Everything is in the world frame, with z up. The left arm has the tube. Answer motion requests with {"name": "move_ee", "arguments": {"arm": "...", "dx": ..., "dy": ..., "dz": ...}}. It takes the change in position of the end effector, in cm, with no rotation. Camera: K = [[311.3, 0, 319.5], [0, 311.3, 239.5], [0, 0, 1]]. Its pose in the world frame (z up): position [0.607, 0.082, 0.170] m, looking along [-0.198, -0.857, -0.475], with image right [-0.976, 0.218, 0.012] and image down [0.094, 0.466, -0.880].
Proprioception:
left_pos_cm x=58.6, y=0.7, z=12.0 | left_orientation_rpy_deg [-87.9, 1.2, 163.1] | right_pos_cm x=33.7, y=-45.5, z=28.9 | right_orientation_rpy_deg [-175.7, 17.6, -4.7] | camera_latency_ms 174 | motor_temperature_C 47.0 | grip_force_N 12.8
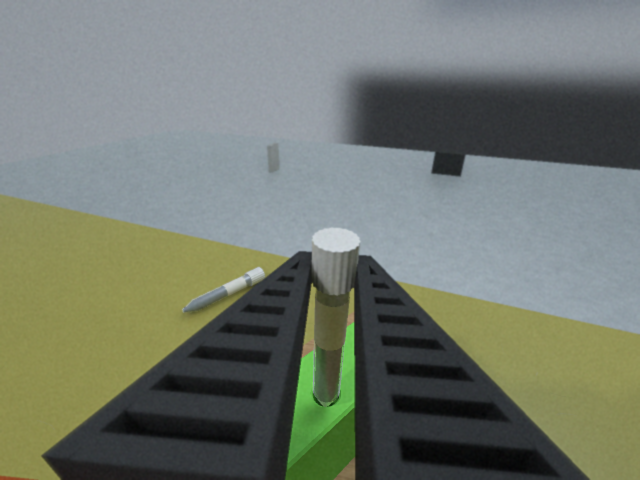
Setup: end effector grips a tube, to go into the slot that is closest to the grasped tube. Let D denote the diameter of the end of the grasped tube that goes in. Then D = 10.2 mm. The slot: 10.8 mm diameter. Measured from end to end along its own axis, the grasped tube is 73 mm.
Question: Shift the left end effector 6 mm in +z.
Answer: {"name": "move_ee", "arguments": {"arm": "left", "dx": 0.0, "dy": 0.0, "dz": 0.6}}
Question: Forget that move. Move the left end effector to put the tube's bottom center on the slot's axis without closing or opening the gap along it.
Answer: {"name": "move_ee", "arguments": {"arm": "left", "dx": -0.2, "dy": -0.5, "dz": 0.0}}
